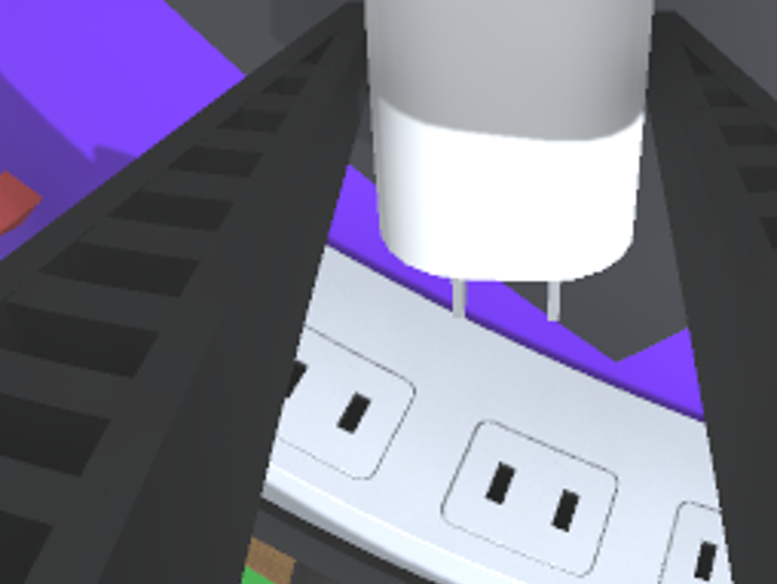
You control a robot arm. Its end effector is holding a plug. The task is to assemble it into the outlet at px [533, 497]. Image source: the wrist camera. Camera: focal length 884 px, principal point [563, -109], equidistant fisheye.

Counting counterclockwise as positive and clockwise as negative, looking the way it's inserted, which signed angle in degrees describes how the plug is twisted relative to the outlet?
16°
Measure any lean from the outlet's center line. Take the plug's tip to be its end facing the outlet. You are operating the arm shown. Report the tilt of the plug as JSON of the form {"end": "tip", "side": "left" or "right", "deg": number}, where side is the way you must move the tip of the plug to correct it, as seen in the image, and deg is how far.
{"end": "tip", "side": "left", "deg": 18}
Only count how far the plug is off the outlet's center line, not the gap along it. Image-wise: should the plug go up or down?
Down
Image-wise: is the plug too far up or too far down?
Too far up
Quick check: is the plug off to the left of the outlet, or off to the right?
It's off to the left.
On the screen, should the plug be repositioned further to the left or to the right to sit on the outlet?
It should be repositioned further to the right.
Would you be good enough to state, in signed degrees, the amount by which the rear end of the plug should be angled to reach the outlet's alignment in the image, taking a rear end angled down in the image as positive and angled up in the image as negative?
+15°
